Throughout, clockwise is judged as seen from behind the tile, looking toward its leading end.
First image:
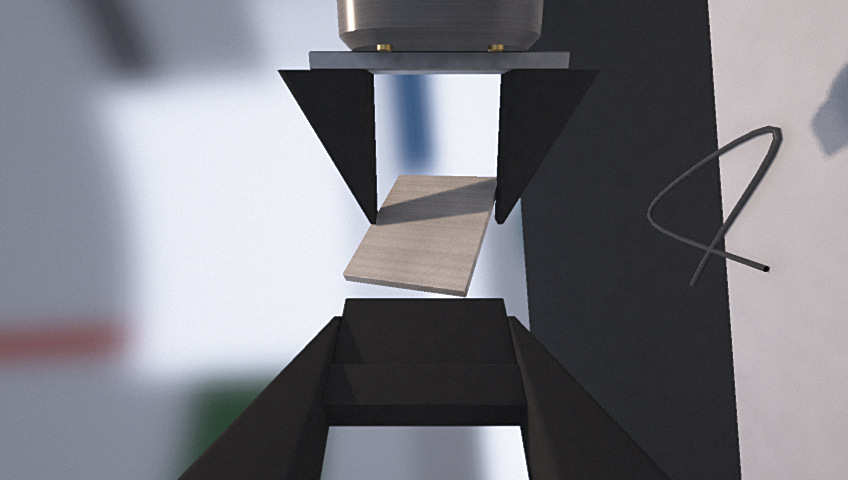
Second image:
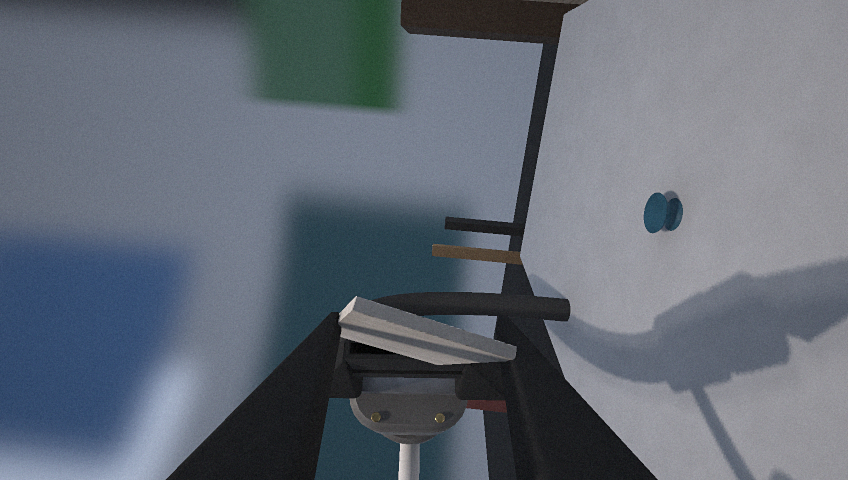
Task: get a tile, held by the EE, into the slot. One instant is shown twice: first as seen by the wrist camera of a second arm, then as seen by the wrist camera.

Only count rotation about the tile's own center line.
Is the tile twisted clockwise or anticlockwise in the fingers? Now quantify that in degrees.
clockwise, 13 deg
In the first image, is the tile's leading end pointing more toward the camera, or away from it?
toward
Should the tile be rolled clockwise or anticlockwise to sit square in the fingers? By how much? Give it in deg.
anticlockwise, 13 deg
